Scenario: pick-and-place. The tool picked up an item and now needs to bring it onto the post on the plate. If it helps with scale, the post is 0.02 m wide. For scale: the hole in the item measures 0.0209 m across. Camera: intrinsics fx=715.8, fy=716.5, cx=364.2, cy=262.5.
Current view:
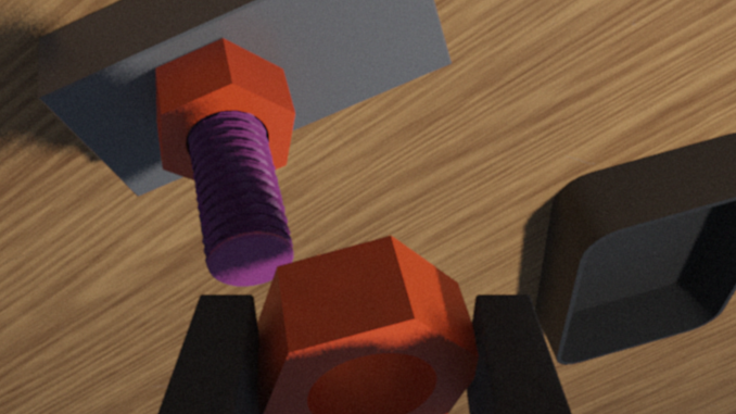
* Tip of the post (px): (251, 262)
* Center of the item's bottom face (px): (354, 309)
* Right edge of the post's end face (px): (291, 253)
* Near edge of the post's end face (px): (244, 239)
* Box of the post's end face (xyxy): [210, 237, 291, 286]
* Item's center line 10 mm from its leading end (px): (364, 356)
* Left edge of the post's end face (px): (211, 272)
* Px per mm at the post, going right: 4.6
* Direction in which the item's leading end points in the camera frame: [-0.18, -0.73, 0.66]
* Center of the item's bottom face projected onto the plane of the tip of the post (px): (317, 177)
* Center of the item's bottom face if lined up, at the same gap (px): (275, 388)
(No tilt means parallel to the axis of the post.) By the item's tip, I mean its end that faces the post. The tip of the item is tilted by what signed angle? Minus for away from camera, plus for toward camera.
-8°
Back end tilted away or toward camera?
toward
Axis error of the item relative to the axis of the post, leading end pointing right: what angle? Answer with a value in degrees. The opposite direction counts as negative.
+3
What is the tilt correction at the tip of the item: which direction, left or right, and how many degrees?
Left, 3°
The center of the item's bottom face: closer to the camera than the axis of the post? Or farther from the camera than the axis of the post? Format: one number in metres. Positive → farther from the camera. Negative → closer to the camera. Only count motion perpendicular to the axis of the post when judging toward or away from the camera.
-0.0233
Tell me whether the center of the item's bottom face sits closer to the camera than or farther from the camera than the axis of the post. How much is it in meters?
0.0233 m closer
